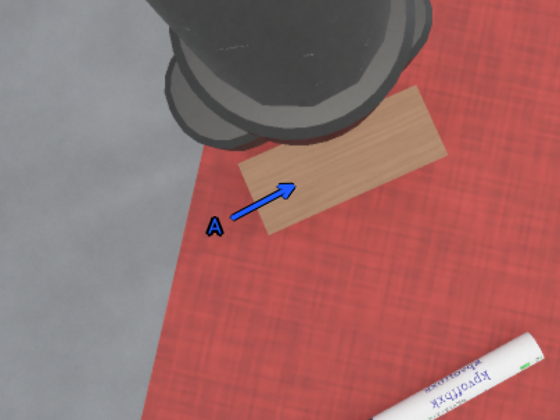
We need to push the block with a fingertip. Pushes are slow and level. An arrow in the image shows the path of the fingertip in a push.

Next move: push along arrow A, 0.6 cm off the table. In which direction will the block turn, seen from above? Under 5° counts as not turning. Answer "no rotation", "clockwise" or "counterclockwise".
no rotation
